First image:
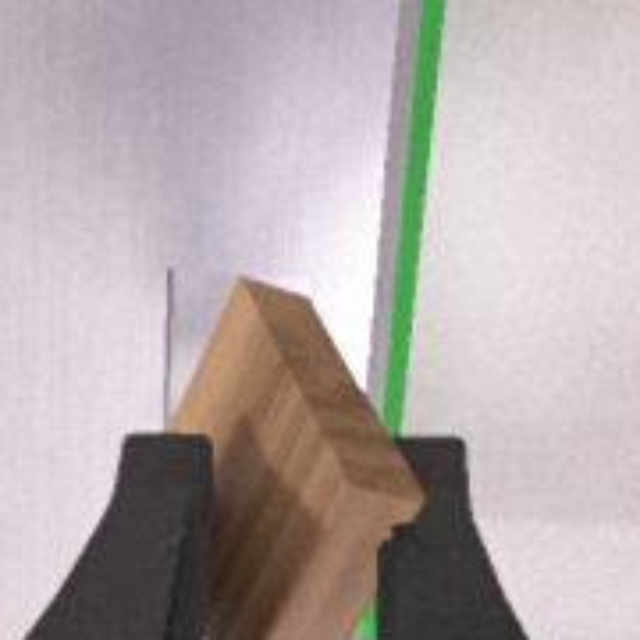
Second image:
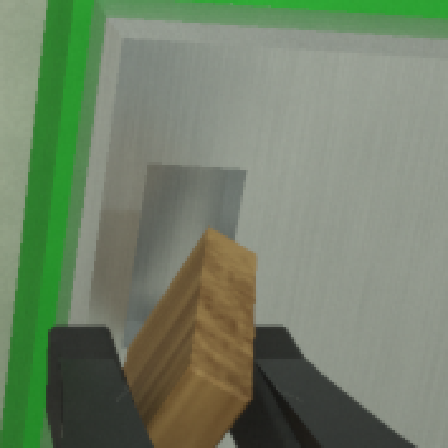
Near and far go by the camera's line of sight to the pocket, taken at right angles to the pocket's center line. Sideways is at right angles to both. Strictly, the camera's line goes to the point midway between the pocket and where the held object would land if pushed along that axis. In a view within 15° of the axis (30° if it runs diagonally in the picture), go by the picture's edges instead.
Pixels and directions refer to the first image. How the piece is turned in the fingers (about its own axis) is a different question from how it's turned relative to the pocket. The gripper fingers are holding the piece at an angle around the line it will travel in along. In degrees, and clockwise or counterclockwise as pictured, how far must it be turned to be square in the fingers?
26 degrees, counterclockwise
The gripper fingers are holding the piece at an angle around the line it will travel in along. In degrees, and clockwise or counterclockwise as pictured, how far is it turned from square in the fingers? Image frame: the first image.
26 degrees, clockwise
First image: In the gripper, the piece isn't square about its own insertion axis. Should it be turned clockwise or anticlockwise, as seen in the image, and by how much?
anticlockwise, 26°
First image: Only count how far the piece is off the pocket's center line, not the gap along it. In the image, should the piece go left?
No
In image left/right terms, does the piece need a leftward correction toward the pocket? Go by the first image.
No
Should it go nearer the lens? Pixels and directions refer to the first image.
No
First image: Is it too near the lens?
Yes
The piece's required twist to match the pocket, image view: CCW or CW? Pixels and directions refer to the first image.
CCW
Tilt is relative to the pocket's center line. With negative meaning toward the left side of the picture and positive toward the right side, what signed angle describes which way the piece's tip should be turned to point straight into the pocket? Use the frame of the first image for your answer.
+17°
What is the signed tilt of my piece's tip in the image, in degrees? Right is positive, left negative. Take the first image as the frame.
-17°
